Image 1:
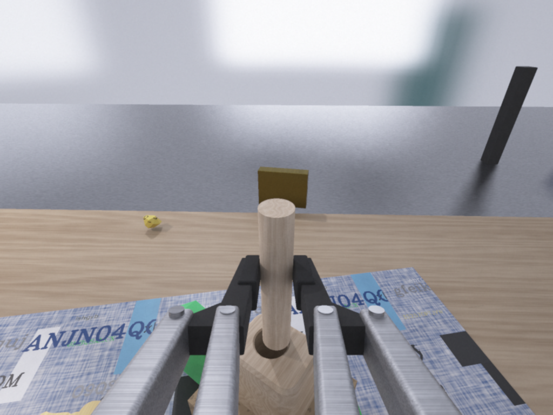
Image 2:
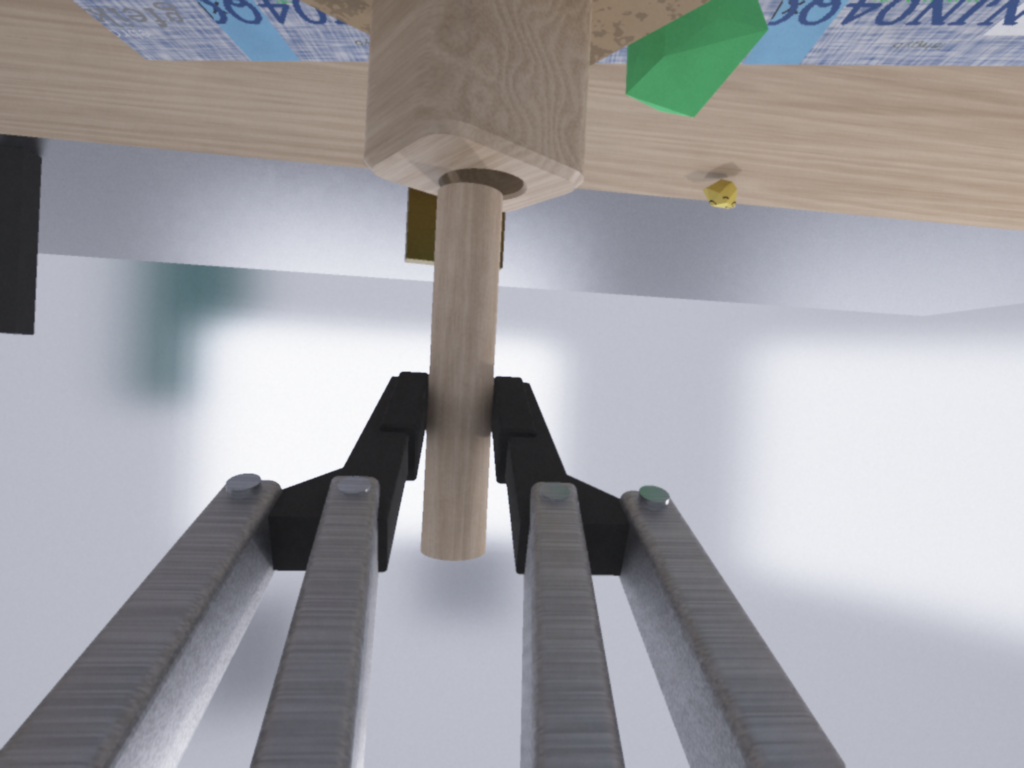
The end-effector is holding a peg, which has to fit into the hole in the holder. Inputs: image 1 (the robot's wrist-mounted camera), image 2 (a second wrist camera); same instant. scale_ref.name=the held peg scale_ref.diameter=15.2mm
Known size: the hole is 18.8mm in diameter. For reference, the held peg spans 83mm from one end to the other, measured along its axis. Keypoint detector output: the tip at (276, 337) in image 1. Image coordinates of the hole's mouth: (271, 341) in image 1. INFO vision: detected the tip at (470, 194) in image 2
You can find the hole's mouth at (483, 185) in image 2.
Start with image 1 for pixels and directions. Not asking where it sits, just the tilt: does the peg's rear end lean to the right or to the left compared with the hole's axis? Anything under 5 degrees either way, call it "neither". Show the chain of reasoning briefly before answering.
Tip at (276, 337)
50 mm back along its center line: (276, 269)
If it were straight, that would be at (276, 269)
The difference has a component of 0.0 px to the left
At about 2.16 px/mm, that's 0.0 / 2.16 = 0.0 mm
Its rear end leans asin(0.0 / 50) = 0° that way
=> neither
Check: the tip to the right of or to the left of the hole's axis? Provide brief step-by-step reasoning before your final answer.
Tip at (276, 337), hole at (271, 341)
Gap along the axis ≈ 1.9 mm
Pushed straight in, it lands at (276, 339)
Its miss has a component of 5.1 px to the right
Scale that way ≈ 1.81 px/mm
Offset = 5.1 / 1.81 = 2.8 mm
=> right
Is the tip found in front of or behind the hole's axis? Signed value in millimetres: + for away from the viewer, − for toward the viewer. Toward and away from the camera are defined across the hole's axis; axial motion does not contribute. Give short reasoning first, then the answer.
Image 1: tip at (276, 337), hole at (271, 341)
Image 2: tip at (470, 194), hole at (483, 185)
Let g be the gap along the axis, d the offset away from image 1's camera, and s the offset to the right in image 1
s ≈ 2.8 mm
In image 1 it looks 2.0 mm out along the axis: 0.57 g + 0.82 d - 0.01 s = 2.0
In image 2 it looks 2.1 mm out along the axis: 0.94 g + 0.34 d = 2.1
Solving: g = 1.8 mm, d = 1.2 mm
=> 1.2
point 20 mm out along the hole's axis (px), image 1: (271, 317)
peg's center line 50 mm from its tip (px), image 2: (460, 409)
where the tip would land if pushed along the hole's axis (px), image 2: (470, 186)
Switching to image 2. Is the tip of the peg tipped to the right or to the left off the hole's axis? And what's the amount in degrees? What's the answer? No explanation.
0 degrees
